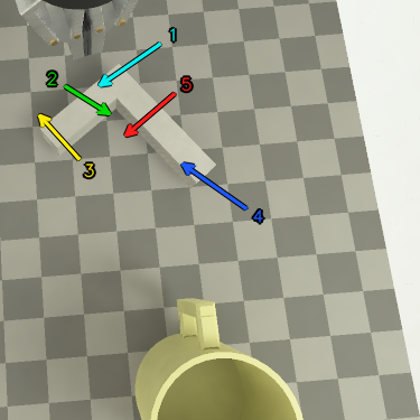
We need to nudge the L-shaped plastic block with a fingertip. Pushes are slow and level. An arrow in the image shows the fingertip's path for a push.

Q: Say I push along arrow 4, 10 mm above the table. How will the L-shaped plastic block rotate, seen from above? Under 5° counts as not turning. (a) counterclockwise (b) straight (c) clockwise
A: b
